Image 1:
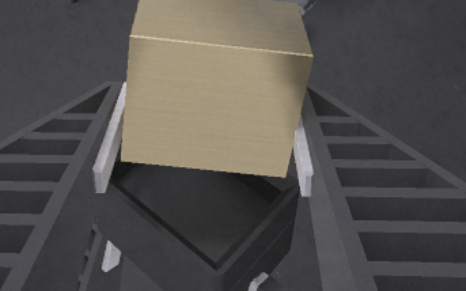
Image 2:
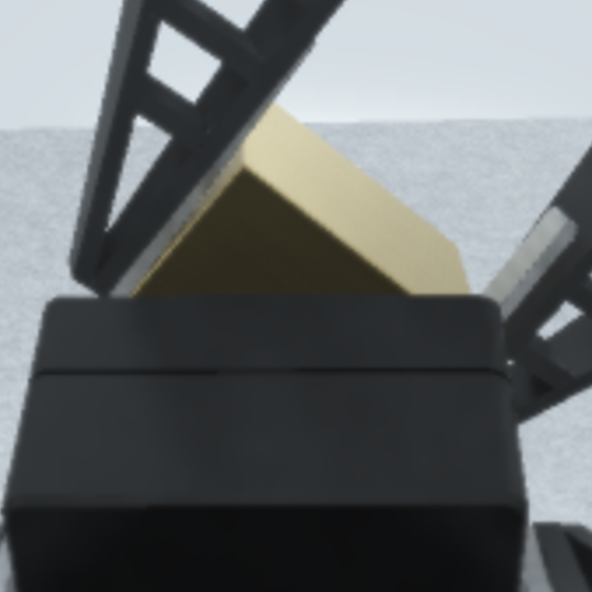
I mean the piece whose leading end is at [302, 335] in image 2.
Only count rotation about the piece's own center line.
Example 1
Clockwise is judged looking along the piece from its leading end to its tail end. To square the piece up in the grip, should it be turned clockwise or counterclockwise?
counterclockwise
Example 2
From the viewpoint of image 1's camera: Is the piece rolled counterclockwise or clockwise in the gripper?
counterclockwise
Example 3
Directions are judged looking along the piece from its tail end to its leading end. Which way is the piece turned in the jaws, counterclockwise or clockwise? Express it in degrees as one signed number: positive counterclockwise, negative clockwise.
2
